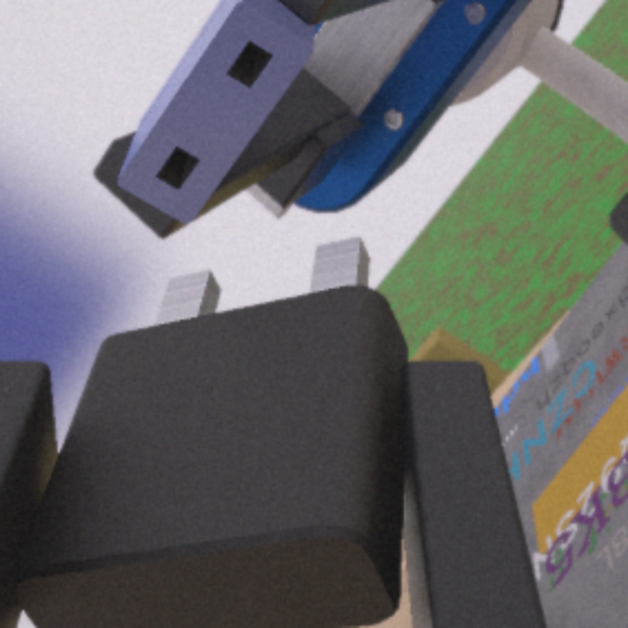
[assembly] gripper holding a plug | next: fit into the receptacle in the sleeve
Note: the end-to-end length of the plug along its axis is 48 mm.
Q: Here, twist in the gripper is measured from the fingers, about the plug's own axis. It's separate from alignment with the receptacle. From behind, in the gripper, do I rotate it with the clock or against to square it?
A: with
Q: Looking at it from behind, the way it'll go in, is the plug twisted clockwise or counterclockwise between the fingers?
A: counterclockwise
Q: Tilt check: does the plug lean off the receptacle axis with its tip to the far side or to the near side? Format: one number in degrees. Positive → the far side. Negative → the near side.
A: -9
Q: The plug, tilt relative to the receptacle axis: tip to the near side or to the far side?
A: near side
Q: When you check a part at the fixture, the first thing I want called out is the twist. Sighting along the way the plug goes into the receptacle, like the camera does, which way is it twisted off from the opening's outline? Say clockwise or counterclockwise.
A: clockwise
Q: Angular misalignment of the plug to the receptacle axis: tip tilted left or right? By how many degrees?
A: 4° right
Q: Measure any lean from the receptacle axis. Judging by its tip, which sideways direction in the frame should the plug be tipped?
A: Left
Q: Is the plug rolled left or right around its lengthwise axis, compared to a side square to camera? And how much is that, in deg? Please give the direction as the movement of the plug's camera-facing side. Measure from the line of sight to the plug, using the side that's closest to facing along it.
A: 31° left
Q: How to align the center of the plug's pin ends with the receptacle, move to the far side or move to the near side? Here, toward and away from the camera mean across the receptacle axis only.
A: near side
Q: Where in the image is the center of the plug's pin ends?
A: (268, 265)
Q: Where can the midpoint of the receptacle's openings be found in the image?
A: (213, 117)
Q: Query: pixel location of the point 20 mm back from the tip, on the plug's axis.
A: (245, 377)
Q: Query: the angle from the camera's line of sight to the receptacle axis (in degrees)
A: 26
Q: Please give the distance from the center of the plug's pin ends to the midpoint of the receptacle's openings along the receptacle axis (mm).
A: 28
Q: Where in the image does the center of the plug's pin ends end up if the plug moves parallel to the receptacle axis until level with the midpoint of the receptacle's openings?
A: (277, 168)
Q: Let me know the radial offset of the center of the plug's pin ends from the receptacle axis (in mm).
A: 14
